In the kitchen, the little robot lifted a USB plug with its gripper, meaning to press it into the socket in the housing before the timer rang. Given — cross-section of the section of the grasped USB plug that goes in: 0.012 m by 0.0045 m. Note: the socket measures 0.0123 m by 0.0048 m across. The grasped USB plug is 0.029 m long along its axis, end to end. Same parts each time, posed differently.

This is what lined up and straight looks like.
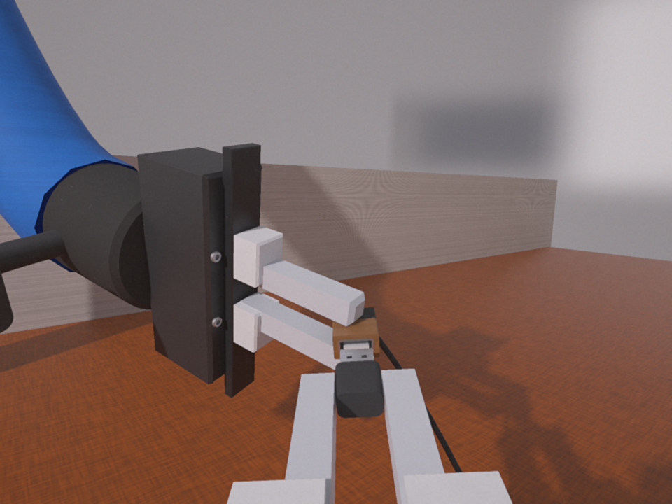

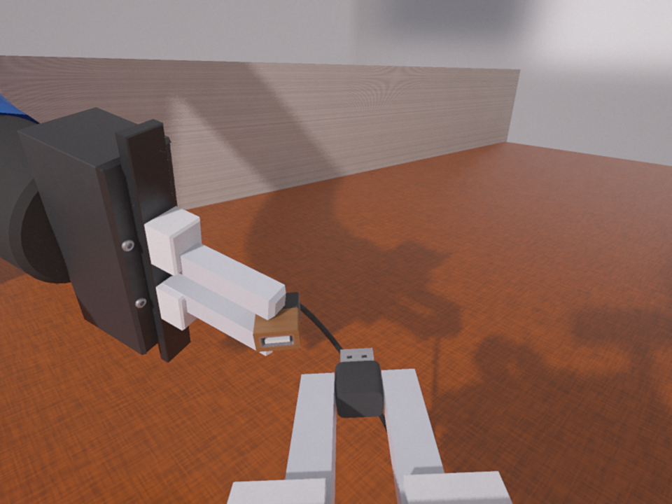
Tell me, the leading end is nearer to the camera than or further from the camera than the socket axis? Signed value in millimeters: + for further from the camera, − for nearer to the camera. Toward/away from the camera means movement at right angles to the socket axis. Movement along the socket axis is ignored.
-2
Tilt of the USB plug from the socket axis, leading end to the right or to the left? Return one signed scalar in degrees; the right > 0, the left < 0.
5
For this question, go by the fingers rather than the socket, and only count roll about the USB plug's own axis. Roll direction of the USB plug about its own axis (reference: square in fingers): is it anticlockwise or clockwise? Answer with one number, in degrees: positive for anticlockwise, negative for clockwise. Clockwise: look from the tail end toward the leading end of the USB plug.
0
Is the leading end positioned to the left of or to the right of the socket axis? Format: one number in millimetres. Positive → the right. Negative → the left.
30
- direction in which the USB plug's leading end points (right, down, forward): [0.02, -0.31, 0.95]

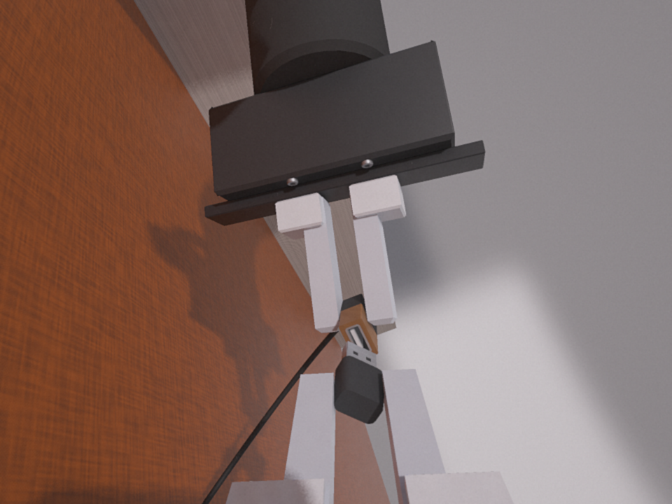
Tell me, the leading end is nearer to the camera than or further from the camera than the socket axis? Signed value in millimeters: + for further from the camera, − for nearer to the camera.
-3
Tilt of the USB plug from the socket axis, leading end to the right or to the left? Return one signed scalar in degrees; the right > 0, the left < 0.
0
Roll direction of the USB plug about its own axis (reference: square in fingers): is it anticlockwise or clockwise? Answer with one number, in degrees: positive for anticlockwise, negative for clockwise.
-31
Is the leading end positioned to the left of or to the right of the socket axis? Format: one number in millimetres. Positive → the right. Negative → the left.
0
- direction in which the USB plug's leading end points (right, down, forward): [0.06, -0.37, 0.93]

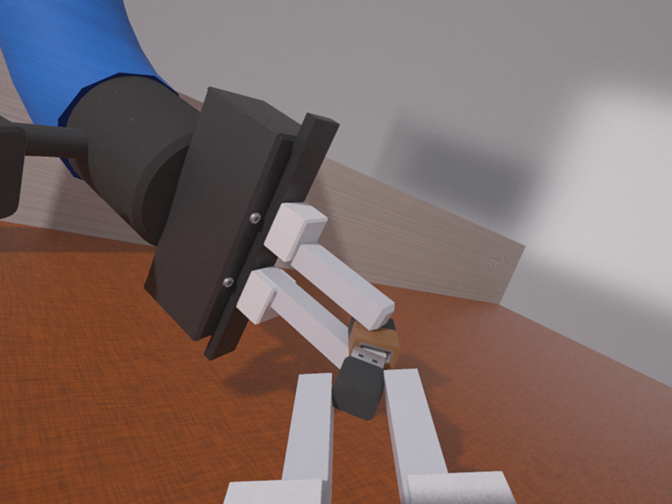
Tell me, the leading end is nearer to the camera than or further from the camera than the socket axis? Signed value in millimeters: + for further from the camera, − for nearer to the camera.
-1
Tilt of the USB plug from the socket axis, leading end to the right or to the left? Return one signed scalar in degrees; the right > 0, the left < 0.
11
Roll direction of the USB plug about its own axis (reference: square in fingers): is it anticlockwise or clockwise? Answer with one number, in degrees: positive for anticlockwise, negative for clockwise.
-21
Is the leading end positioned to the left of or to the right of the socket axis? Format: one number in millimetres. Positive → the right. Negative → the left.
-2
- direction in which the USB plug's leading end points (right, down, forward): [0.23, -0.26, 0.94]

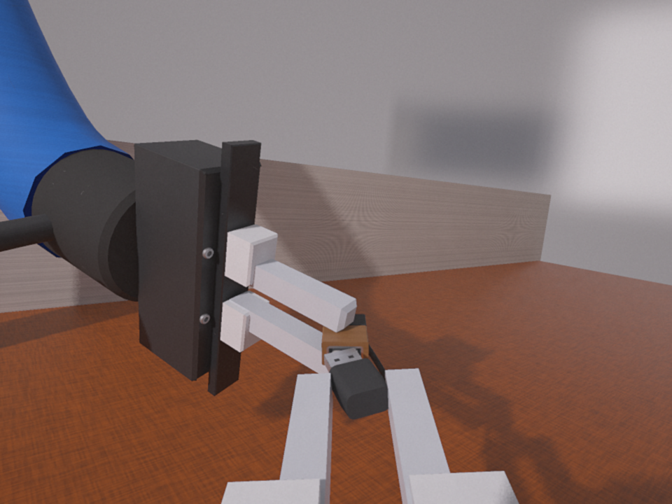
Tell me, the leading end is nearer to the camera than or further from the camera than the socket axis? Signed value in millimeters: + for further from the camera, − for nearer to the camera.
-1
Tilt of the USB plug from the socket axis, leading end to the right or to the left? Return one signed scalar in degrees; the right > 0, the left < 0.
-18
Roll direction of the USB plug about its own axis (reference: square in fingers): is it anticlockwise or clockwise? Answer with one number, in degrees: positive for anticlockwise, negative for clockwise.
0
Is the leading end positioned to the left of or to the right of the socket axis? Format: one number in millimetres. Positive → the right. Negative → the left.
-2
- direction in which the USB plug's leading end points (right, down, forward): [-0.30, -0.27, 0.91]

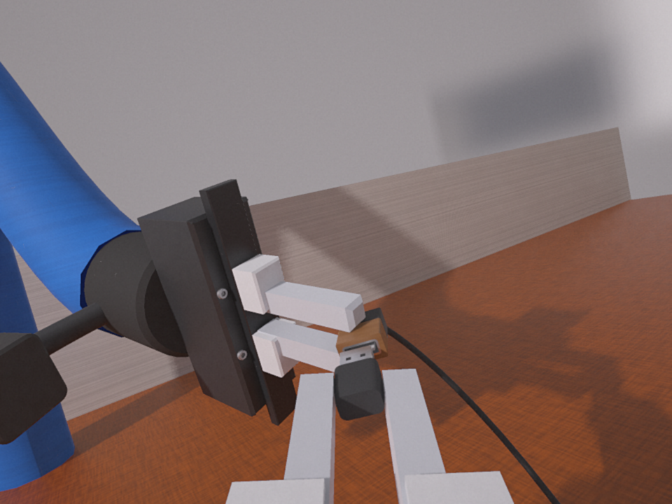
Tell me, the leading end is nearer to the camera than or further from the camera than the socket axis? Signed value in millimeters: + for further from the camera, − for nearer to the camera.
1
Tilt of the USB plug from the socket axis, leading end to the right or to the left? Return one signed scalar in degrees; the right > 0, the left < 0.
-5
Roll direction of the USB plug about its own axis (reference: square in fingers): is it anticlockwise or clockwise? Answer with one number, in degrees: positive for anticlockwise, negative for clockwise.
13
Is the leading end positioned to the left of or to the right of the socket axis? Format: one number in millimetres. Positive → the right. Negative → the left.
-2
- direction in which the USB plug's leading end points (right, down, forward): [0.02, -0.31, 0.95]
